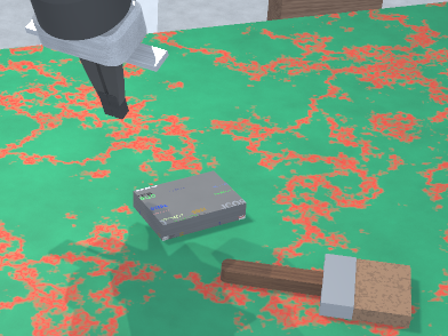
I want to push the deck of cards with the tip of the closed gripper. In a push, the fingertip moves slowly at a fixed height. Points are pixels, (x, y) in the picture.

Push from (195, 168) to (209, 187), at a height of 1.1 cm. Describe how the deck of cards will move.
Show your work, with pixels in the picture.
In the picture, it goes mostly down.
The center of mass is at (189, 204).
The push's line passes right of the center of mass.
Pushing down, right of the center of mass, turns it clockwise.
Answer: It slides, and turns clockwise by about 25° (seen from above).
